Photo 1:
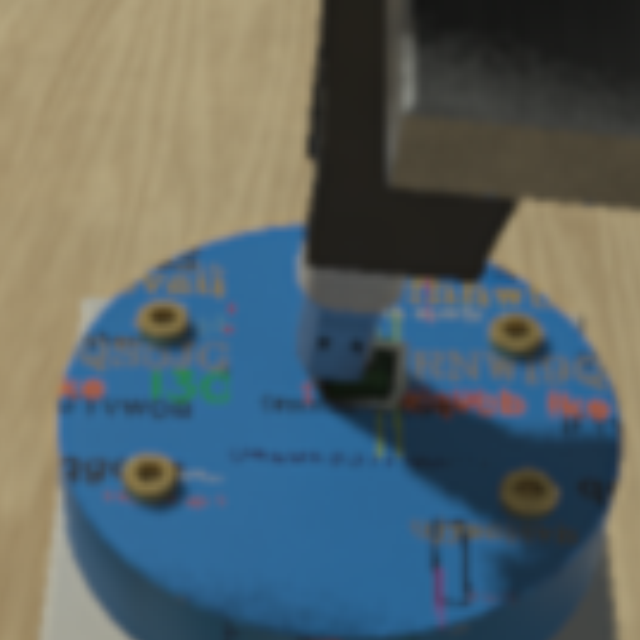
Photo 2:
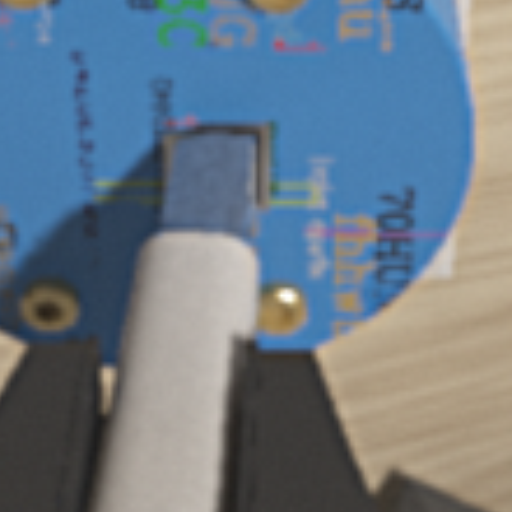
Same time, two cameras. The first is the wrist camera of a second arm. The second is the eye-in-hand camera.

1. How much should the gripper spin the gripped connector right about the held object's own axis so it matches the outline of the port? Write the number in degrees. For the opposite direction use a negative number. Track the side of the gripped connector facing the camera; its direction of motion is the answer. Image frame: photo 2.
-1
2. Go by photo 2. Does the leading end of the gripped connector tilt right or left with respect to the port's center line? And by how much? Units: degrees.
3° right
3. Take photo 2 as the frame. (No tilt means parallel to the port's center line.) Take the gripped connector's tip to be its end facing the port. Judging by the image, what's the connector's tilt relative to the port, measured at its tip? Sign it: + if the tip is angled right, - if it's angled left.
3°
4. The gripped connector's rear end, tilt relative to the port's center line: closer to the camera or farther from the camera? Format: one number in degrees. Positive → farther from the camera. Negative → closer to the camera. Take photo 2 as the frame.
5
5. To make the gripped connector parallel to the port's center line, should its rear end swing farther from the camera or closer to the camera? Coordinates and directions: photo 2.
closer
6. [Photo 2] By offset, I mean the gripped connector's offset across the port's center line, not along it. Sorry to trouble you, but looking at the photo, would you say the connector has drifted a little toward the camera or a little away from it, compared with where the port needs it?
toward
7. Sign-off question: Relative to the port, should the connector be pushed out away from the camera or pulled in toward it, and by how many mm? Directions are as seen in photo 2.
Out away from the camera, 3.0 mm
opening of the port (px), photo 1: (359, 373)
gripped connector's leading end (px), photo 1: (333, 354)
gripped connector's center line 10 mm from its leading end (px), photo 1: (347, 290)
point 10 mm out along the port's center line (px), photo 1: (365, 305)
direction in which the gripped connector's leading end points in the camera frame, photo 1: [-0.05, 0.60, 0.80]
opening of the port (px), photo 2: (217, 167)
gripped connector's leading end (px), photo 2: (217, 162)
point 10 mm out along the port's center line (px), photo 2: (210, 248)
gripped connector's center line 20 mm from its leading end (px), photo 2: (186, 357)
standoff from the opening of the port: 2.6 mm
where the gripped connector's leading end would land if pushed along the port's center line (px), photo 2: (218, 143)
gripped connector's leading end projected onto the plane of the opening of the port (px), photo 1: (331, 370)
